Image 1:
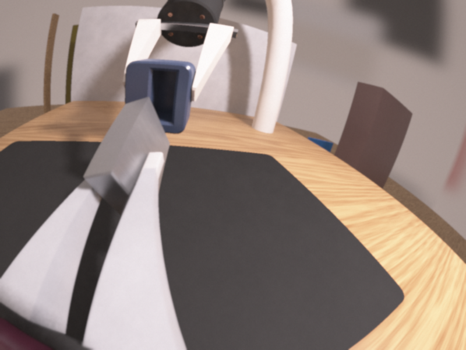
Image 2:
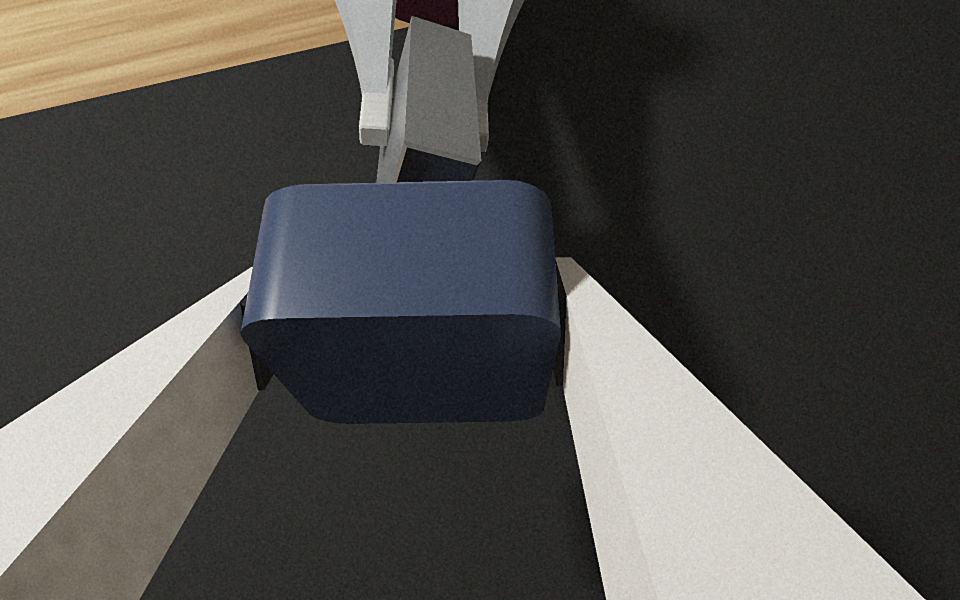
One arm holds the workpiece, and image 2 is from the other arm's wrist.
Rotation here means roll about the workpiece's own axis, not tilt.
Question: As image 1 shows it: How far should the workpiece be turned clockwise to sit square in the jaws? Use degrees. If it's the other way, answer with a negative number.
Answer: 13
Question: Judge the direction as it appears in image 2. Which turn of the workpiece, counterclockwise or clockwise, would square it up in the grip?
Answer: Counterclockwise
